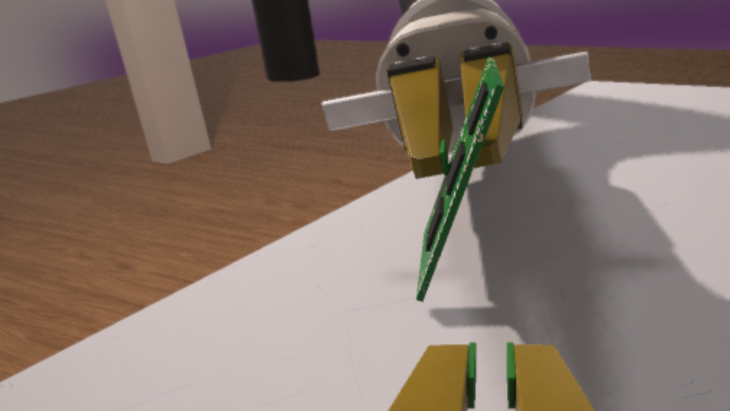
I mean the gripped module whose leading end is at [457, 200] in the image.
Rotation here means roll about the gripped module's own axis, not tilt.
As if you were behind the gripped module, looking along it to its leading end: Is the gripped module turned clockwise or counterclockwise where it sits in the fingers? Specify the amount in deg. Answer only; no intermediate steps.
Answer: counterclockwise, 31°

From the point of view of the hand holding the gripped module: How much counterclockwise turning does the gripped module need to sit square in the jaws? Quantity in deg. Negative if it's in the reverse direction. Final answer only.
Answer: -31

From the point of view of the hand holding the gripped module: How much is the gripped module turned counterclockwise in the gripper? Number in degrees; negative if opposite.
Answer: 31

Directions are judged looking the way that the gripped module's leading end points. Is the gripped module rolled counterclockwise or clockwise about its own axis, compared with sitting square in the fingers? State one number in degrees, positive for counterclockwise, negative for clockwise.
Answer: 31

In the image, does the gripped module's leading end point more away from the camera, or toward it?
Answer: toward
